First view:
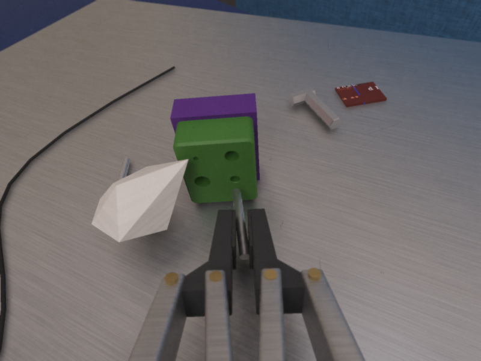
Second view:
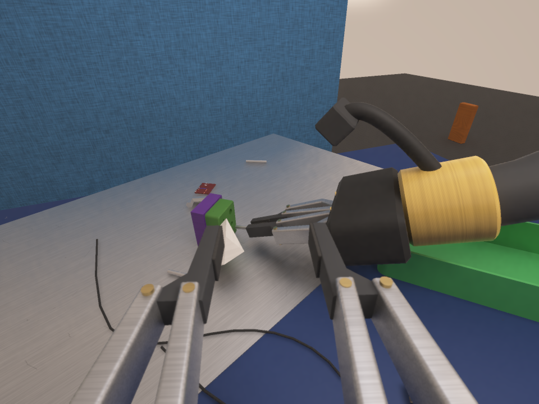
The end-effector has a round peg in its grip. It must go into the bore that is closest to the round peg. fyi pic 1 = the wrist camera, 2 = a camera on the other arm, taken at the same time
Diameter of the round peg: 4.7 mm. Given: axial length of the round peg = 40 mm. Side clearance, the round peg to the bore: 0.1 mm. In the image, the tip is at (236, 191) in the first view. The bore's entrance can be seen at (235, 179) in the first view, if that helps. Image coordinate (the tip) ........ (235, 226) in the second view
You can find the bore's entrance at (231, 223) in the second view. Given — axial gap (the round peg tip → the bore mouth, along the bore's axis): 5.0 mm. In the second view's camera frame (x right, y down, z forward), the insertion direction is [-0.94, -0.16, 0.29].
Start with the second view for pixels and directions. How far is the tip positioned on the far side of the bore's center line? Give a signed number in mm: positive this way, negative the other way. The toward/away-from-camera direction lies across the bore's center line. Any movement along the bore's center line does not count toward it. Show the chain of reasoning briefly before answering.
The second view: tip at (235, 226), bore at (231, 223)
The first view: tip at (236, 191), bore at (235, 179)
Let g be the gap along the axis, d the offset away from the second view's camera, and s the offset downward in the second view
s ≈ 3.0 mm
In the second view it looks 5.7 mm out along the axis: 0.92 g + 0.4 d = 5.7
In the first view it looks 0.6 mm across the axis (right is positive): 0.81 d - 0.59 s = 0.6
Solving: g = 4.9 mm, d = 2.9 mm
=> 2.9
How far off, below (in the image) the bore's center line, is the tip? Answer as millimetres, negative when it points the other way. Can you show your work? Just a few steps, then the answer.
Tip at (235, 226), bore at (231, 223)
Gap along the axis ≈ 5.0 mm
Pushed straight in, it lands at (232, 226)
Its miss has a component of 2.5 px down in the image
Scale that way ≈ 0.83 px/mm
Offset = 2.5 / 0.83 = 3.0 mm
=> 3.0
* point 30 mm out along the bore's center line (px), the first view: (235, 228)
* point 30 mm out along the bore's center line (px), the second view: (254, 228)
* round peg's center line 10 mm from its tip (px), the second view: (243, 227)
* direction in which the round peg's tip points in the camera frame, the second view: [-0.96, -0.03, 0.27]
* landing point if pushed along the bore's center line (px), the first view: (236, 184)
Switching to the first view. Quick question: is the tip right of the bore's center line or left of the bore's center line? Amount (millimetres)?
right, 0.6 mm
